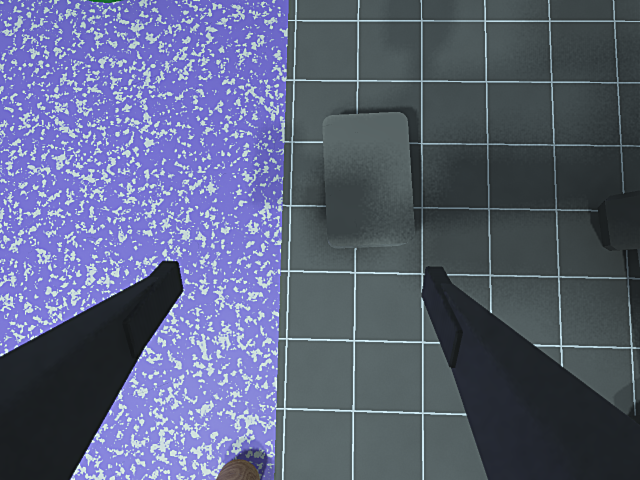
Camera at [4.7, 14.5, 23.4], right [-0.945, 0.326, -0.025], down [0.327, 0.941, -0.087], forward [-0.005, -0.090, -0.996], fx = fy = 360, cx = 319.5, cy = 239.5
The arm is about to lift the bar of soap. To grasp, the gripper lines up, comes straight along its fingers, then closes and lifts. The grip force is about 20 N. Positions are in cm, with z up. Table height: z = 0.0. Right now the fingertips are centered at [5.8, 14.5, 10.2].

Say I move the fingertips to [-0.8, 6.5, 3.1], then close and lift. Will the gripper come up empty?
Yes
